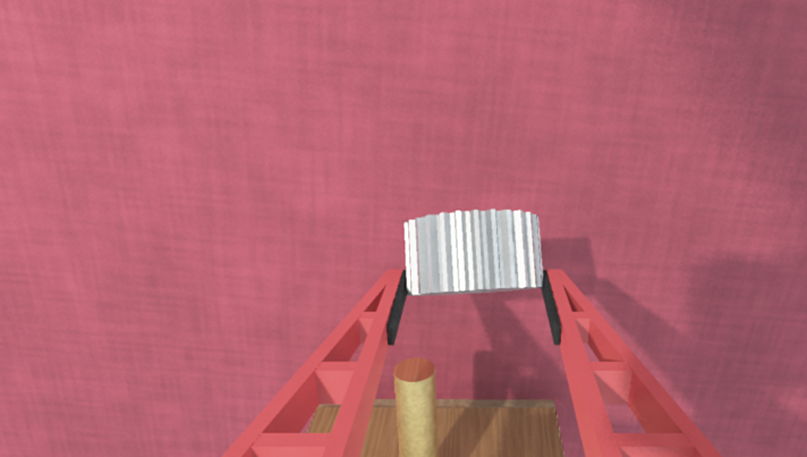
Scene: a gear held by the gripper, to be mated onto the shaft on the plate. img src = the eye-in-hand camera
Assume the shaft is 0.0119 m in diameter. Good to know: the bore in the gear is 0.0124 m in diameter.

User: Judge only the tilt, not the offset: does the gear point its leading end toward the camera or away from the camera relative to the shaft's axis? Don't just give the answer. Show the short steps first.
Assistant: If it were straight, the gear would be seen about 62° from end-on
It's seen about 92° from end-on
Its tail end leans 92 - 62 = 30° away from the camera, so its leading end points toward the camera
Answer: Toward
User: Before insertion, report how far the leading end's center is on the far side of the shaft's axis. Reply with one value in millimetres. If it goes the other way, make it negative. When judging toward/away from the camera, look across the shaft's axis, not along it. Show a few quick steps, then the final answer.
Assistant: Leading end at (475, 291), shaft at (414, 369)
Gap along the axis ≈ 26.1 mm
Pushed straight on, it lands at (475, 372)
Its miss has a component of 5.5 px toward the camera
Scale that way ≈ 2.07 px/mm
Offset = 5.5 / 2.07 = 2.7 mm
Answer: -2.7
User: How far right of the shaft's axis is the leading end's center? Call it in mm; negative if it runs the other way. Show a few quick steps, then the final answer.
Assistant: Leading end at (475, 291), shaft at (414, 369)
Gap along the axis ≈ 26.1 mm
Pushed straight on, it lands at (475, 372)
Its miss has a component of 61.1 px right
Scale that way ≈ 3.47 px/mm
Offset = 61.1 / 3.47 = 17.6 mm
Answer: 17.6
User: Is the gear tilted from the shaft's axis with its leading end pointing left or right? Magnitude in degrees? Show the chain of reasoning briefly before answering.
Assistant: Leading end at (475, 291)
10 mm back along its center line: (473, 254)
If it were straight, that would be at (475, 257)
The difference has a component of 1.0 px left
At about 3.73 px/mm, that's 1.0 / 3.73 = 0.3 mm
Its tail end leans asin(0.3 / 10) = 2° that way, so its leading end points right
Answer: Right, 2 deg
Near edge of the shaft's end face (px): (413, 382)
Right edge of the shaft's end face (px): (434, 368)
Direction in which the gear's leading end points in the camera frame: [0.06, 0.99, -0.13]
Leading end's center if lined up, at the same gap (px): (410, 289)
